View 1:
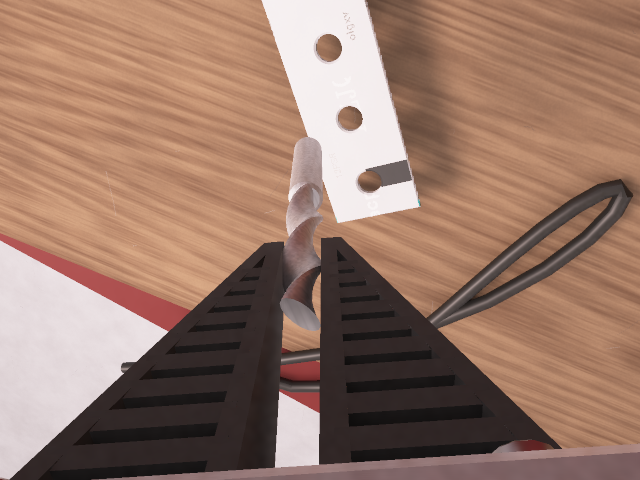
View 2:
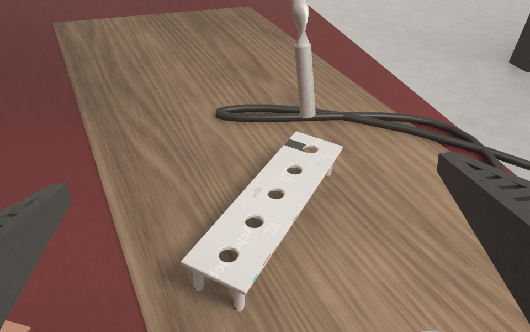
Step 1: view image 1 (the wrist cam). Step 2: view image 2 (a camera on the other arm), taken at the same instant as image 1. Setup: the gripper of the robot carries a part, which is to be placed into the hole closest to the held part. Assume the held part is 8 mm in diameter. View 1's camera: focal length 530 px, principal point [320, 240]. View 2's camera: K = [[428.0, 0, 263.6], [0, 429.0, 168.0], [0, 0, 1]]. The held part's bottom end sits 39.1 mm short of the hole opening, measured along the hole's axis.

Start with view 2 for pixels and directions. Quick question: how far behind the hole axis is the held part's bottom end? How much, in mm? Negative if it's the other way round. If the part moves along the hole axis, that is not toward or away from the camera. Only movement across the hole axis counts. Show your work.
View 2: leading end at [308, 115], hole at [294, 169]
View 1: leading end at [308, 149], hole at [349, 119]
Let g be the gap along the axis, d the offset away from view 2's camera, and s the offset to the right in view 2
s ≈ 3.4 mm
In view 2 it looks 28.3 mm out along the axis: 0.8 g + 0.6 d - 0.01 s = 28.3
In view 1 it looks -5.9 mm across the axis (right is positive): 0.91 d - 0.41 s = -5.9
Solving: g = 39.1 mm, d = -5.0 mm
So: -5.0
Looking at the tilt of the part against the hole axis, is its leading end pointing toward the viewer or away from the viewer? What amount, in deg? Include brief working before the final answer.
If it were straight, the part would be seen about 60° from end-on
It's seen about 67° from end-on
Its back end leans 67 - 60 = 7° away from the viewer, so its leading end points toward the viewer
So: toward, 7°
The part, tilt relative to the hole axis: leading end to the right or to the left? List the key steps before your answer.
Leading end at [308, 115]
50 mm back along its center line: [300, 16]
If it were straight, that would be at [322, 19]
The difference has a component of 22.3 px to the left
At about 2.19 px/mm, that's 22.3 / 2.19 = 10.2 mm
Its back end leans asin(10.2 / 50) = 12° that way, so its leading end points to the right
So: right
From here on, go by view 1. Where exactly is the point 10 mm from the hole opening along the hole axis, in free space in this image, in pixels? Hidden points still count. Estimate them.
[344, 127]
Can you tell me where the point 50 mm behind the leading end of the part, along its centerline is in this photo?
[304, 222]
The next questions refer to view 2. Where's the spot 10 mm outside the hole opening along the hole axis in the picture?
[296, 155]
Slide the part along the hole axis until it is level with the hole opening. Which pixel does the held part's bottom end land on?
[299, 174]
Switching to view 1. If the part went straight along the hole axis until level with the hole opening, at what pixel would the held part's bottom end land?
[334, 112]
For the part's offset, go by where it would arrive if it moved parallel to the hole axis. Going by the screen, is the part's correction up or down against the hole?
The correction is down on the screen.
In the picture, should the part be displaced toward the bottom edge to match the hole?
Yes
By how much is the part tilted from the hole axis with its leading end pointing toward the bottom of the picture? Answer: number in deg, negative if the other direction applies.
2
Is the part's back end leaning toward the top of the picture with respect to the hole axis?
yes
